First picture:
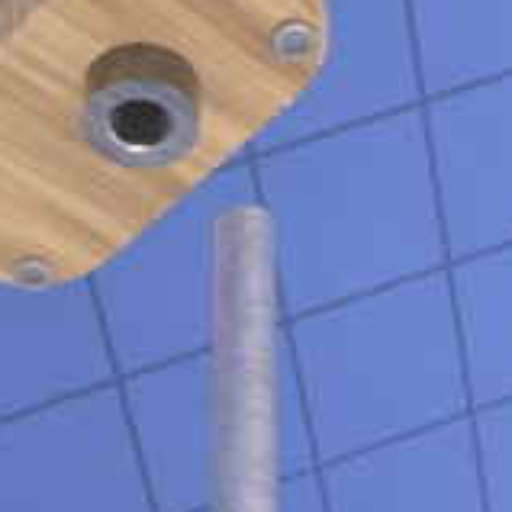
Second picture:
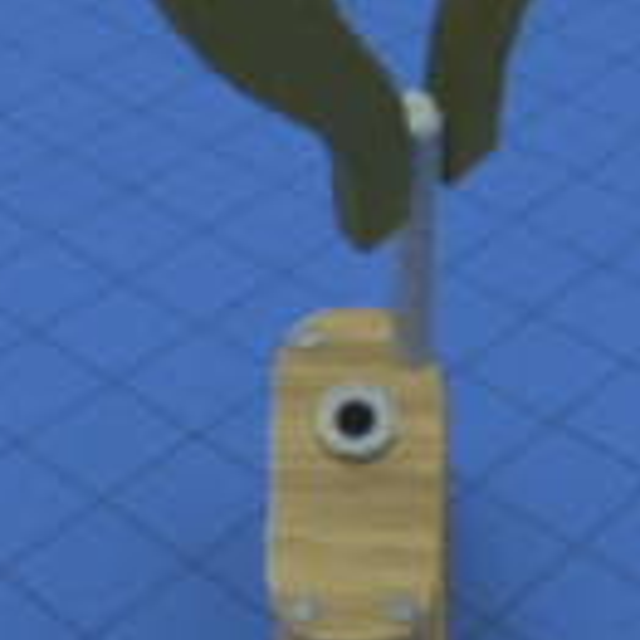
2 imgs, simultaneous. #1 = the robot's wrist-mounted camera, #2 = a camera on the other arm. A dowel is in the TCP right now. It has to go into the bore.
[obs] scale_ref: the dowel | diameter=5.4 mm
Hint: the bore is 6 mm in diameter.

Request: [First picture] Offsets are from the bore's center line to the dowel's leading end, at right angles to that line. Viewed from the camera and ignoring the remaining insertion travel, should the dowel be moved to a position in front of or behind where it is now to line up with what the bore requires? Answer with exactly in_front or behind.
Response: in_front

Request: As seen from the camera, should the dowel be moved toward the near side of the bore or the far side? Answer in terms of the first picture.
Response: near

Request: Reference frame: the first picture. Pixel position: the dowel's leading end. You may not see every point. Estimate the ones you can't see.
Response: (245, 220)

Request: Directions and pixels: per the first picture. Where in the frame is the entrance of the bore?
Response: (140, 125)

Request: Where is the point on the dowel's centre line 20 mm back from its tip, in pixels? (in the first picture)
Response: (244, 390)

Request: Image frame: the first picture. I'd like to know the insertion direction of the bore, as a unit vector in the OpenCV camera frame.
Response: [-0.02, -0.81, 0.58]

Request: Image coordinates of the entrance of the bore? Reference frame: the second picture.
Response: (355, 418)

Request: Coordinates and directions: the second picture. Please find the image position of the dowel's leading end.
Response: (413, 355)

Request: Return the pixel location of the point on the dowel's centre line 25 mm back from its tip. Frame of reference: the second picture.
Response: (413, 281)

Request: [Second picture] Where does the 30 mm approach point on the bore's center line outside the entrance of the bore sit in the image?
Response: (348, 339)

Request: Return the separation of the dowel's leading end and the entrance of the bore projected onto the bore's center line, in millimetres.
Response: 11.0

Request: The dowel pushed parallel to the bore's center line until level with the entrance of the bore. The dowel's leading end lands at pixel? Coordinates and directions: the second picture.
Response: (412, 383)

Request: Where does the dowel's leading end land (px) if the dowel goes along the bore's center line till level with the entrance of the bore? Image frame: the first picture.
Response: (245, 136)

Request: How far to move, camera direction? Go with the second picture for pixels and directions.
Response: 5.1 mm toward the camera.

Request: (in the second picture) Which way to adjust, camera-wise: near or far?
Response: Near.
